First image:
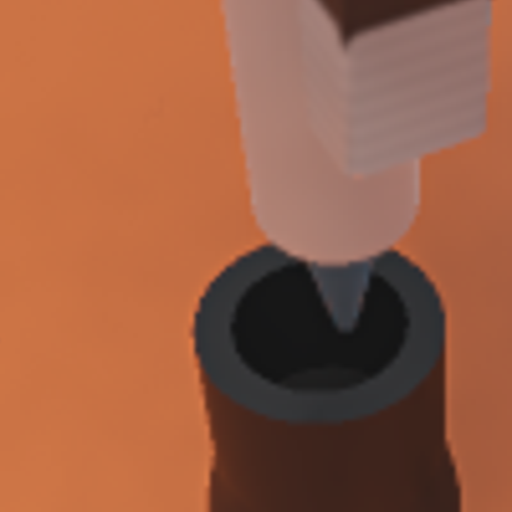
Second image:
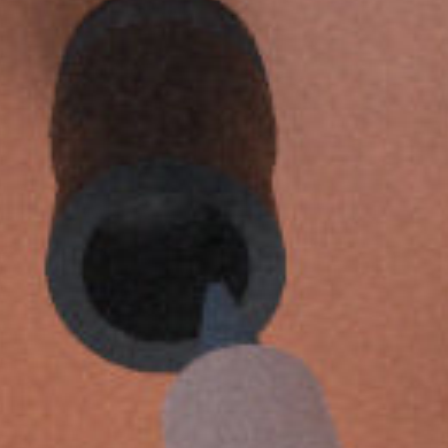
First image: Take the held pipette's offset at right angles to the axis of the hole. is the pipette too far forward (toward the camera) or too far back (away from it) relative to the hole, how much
too far forward, 4.0 mm
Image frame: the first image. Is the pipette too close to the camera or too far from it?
Too close
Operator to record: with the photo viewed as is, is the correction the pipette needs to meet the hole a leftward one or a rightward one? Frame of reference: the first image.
Leftward
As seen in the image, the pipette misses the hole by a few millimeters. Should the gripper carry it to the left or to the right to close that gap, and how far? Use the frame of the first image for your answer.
To the left, 2.3 mm
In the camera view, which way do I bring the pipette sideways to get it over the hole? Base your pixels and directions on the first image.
To the left
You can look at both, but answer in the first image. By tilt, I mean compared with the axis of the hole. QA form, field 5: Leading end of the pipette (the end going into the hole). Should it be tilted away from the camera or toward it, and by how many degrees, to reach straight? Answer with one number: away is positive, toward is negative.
-5°
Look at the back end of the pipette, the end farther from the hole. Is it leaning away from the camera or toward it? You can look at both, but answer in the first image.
Toward it
